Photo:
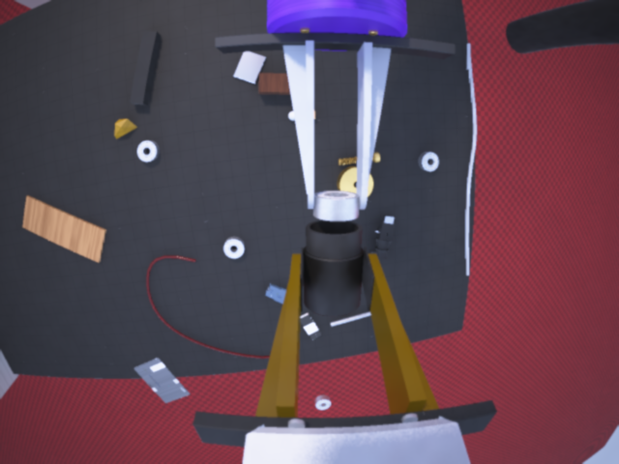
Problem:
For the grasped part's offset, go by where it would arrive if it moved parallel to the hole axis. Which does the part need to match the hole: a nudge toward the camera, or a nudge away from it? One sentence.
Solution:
It needs a nudge toward the camera.

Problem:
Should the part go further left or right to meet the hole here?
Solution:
left
